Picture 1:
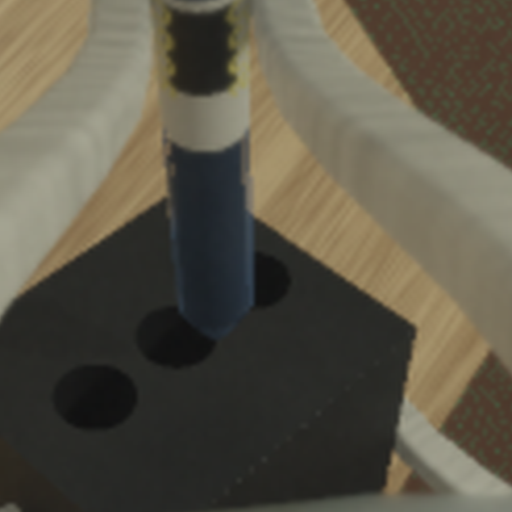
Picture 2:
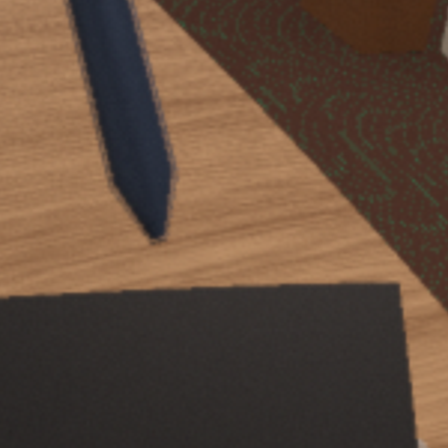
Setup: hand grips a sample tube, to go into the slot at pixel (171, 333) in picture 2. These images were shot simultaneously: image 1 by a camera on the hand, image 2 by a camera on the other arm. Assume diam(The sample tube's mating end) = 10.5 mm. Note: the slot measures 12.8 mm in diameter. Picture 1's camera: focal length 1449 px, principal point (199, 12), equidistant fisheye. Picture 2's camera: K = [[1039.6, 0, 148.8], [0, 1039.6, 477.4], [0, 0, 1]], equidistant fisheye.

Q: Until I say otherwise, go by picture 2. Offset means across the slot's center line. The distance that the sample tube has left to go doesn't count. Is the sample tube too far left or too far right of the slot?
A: left

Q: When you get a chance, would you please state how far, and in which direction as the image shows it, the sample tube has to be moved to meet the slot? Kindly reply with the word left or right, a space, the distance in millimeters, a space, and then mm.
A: right 1 mm

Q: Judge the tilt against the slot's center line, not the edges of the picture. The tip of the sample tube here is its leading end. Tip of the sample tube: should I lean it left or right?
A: Left.

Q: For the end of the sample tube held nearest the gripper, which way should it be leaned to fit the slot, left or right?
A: right

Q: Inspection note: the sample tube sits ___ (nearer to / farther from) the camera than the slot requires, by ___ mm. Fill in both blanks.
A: Nearer to, 11 mm

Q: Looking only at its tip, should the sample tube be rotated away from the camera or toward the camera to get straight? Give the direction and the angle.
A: Toward the camera, 6°

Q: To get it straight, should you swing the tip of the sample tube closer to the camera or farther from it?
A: closer

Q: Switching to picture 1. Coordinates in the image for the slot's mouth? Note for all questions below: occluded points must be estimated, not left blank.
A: (176, 336)

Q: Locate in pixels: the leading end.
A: (216, 332)

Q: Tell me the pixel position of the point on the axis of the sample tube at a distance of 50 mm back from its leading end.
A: (205, 117)

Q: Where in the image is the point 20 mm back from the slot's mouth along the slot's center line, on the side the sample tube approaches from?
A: (177, 247)

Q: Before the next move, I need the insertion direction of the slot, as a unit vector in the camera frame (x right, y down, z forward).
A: [-0.02, 0.80, 0.60]

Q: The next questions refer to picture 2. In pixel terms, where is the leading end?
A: (158, 241)

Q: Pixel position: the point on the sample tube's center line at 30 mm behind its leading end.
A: (113, 59)

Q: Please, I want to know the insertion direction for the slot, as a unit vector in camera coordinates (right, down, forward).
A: [0.07, 0.99, -0.10]

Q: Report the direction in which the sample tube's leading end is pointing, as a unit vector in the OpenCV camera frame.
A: [0.23, 0.97, 0.01]

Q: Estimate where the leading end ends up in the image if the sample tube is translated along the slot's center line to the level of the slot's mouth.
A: (164, 317)

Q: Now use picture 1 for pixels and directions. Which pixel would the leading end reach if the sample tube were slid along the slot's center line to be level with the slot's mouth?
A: (214, 382)

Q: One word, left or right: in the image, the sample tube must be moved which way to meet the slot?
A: left

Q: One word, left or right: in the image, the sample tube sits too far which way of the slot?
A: right
